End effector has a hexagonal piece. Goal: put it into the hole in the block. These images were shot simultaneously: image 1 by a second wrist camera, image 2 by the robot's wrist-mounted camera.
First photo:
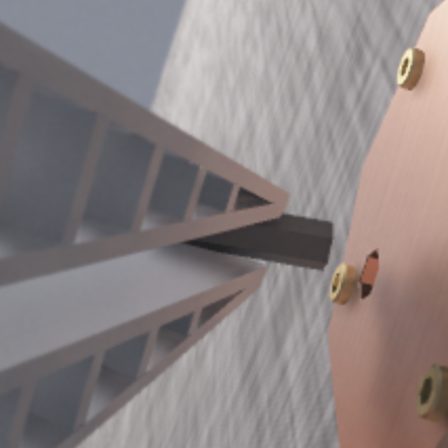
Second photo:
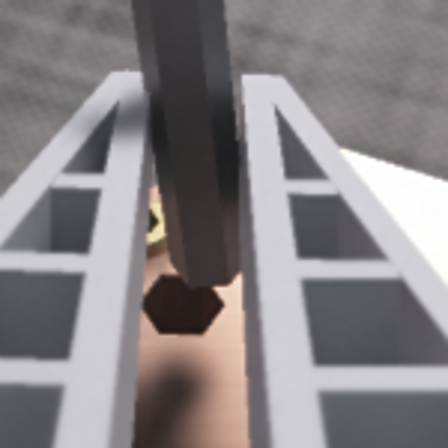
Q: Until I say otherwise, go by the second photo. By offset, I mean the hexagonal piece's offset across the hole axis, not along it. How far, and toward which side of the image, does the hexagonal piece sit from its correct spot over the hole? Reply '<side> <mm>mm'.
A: right 3mm

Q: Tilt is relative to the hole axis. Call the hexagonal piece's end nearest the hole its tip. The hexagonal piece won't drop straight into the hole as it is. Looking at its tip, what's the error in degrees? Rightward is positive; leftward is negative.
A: +6°

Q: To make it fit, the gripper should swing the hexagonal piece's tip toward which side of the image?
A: Left

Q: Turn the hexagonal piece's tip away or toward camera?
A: away

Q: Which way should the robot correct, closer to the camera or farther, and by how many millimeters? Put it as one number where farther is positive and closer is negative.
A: +1 mm
